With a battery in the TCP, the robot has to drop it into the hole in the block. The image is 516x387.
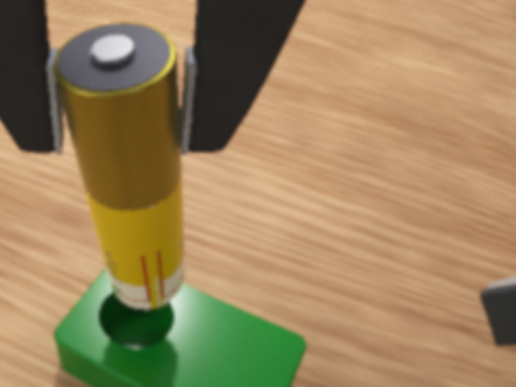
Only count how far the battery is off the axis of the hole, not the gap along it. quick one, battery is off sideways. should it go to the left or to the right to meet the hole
to the left
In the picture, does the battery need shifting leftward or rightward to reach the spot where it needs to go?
It needs shifting leftward.
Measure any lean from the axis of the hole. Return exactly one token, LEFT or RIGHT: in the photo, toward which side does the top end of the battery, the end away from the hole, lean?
LEFT
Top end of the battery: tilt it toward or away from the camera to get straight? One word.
away
